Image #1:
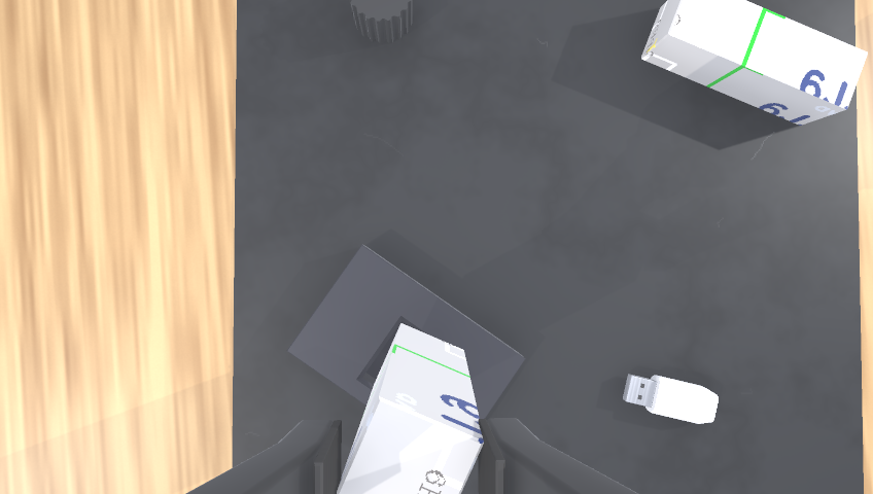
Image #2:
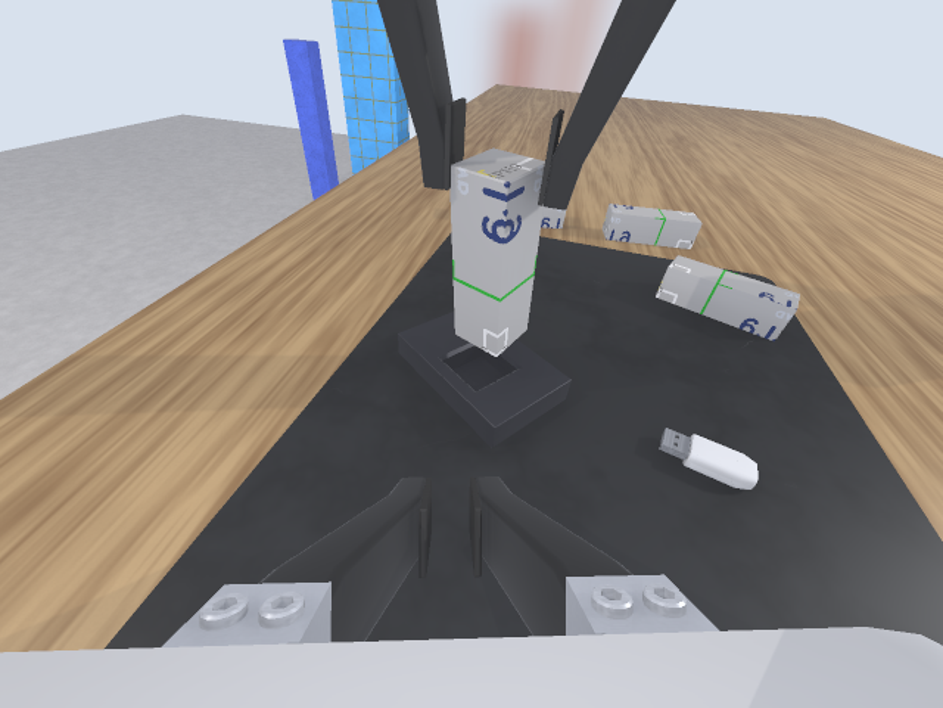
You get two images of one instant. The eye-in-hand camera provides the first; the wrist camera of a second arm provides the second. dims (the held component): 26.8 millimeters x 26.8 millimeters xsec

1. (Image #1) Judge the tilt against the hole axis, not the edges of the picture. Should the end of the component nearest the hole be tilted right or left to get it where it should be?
left
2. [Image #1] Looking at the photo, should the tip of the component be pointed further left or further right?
It should be pointed further left.
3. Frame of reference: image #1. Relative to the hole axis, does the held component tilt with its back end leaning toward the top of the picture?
no
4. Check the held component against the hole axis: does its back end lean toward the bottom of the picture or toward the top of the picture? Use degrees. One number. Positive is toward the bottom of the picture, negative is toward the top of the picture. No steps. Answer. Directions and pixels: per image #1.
5
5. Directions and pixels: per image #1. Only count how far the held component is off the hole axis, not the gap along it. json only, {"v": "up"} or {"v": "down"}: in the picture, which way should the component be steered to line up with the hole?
{"v": "down"}
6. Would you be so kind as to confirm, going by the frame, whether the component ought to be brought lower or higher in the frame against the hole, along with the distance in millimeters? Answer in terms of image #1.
Lower, 4.6 mm
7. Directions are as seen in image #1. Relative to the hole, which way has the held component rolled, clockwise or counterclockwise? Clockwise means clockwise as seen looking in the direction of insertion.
counterclockwise
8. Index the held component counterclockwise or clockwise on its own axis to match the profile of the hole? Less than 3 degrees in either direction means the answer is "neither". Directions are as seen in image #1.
clockwise
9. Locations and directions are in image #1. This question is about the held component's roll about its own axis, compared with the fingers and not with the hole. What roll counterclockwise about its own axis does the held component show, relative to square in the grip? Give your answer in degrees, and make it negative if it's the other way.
-23
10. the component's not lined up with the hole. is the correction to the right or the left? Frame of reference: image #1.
to the left
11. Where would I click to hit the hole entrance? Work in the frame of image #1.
[410, 369]
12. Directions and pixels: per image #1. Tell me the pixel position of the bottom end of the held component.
[418, 367]
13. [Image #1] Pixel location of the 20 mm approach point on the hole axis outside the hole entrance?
[410, 380]
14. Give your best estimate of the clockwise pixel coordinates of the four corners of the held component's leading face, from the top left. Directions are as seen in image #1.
[401, 324], [461, 350], [435, 408], [376, 383]
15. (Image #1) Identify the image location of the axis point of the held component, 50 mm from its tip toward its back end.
[414, 415]
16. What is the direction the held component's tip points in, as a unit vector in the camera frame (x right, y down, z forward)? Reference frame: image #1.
[-0.01, -0.06, 1.00]
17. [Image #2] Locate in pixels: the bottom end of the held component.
[491, 332]
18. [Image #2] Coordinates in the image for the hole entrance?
[479, 362]
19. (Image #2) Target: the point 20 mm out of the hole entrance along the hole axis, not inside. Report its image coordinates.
[483, 333]
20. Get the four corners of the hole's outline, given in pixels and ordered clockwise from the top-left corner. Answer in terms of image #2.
[442, 357], [482, 339], [517, 366], [476, 389]
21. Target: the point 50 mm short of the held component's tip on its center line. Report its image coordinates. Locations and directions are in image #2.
[495, 246]
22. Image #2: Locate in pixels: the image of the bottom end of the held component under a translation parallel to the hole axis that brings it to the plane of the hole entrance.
[488, 358]
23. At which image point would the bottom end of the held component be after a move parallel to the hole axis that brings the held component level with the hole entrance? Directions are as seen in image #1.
[418, 358]
